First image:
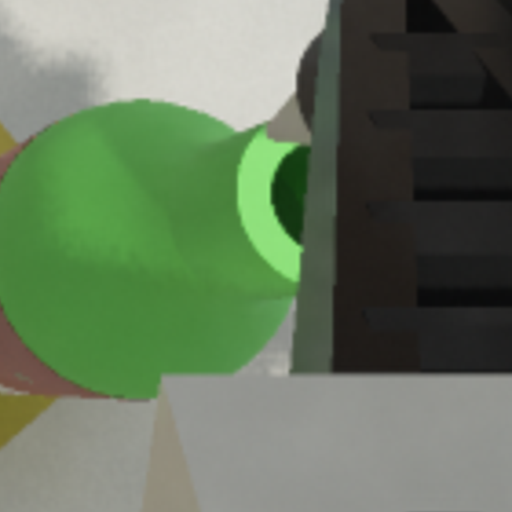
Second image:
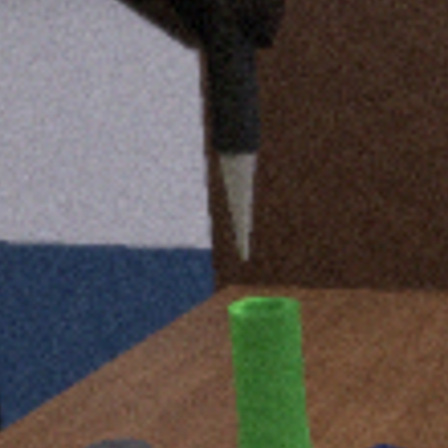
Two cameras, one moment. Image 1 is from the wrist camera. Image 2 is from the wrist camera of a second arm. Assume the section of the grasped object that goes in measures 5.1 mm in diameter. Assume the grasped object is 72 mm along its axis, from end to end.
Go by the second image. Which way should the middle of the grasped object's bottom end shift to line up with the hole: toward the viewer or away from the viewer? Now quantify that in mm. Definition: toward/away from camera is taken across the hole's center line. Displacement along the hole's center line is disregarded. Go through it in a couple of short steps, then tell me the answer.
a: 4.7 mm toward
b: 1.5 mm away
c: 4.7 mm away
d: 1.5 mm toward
The second image: leading end at [244, 258], hole at [263, 305]
The first image: leading end at [273, 132], hole at [327, 197]
Let g be the gap along the axis, d the offset away from the second image's camera, and s the offset to the right in the second image
s ≈ -2.3 mm
In the second image it looks 7.0 mm out along the axis: 0.97 g + 0.26 d = 7.0
In the first image it looks -3.9 mm across the axis (down is positive): -0.96 d - 0.28 s = -3.9
Solving: g = 5.9 mm, d = 4.7 mm
=> a
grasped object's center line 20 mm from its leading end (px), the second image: [235, 121]
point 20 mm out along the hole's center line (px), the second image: [254, 166]
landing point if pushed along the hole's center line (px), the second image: [247, 298]
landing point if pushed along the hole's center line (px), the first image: [244, 143]
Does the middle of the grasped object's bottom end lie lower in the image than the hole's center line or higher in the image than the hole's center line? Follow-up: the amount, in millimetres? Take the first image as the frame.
4.1 mm higher
